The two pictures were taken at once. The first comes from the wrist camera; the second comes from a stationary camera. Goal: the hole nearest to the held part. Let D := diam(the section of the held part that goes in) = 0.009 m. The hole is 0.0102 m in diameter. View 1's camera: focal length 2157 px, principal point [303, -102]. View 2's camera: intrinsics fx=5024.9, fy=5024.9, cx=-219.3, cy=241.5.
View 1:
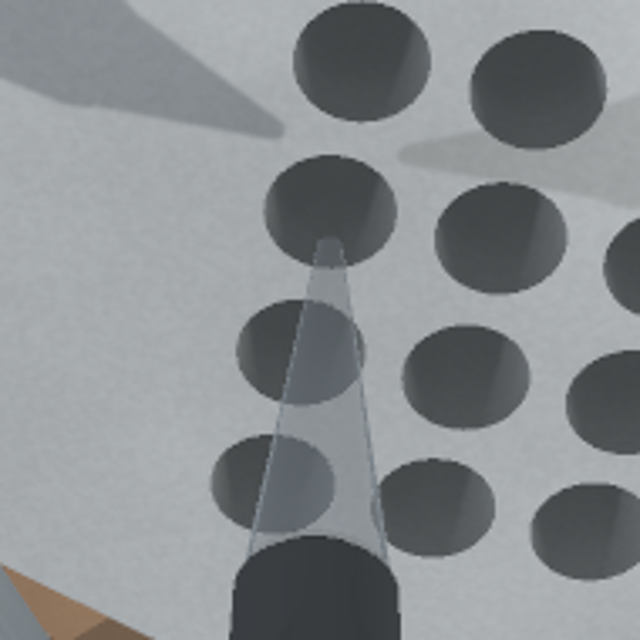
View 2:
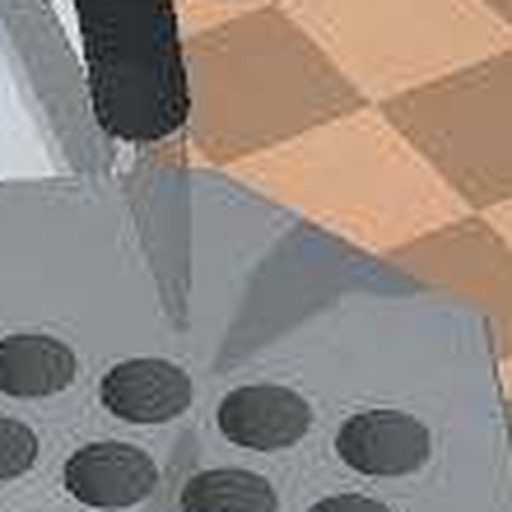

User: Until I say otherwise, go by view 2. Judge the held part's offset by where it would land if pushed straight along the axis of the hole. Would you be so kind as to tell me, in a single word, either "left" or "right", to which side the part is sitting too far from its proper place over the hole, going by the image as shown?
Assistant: right
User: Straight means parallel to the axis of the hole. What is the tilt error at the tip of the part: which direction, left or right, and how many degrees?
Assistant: Right, 8°
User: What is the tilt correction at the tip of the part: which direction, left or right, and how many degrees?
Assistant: Left, 8°
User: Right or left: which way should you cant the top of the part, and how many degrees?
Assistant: Right, 8 degrees
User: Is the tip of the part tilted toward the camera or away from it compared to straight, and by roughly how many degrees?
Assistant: Toward the camera, 2°
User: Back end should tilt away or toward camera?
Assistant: toward
